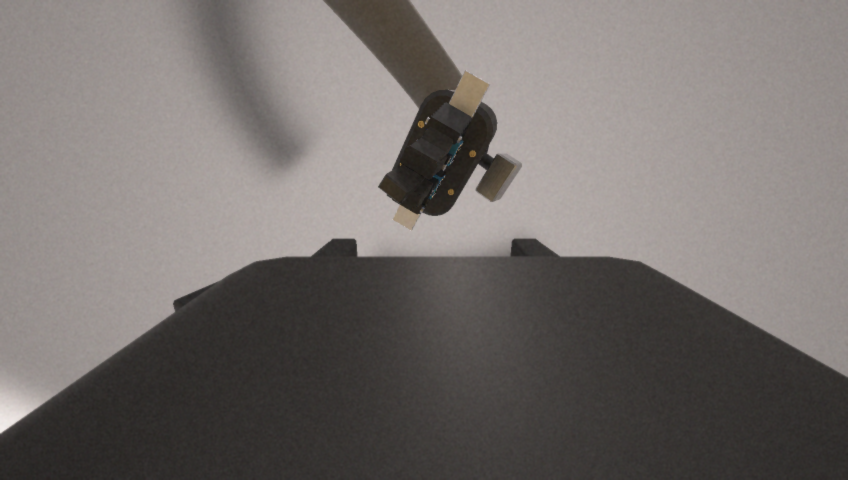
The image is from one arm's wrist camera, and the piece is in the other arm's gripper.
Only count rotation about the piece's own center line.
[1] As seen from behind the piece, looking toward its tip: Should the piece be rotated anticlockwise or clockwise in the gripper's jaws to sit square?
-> clockwise
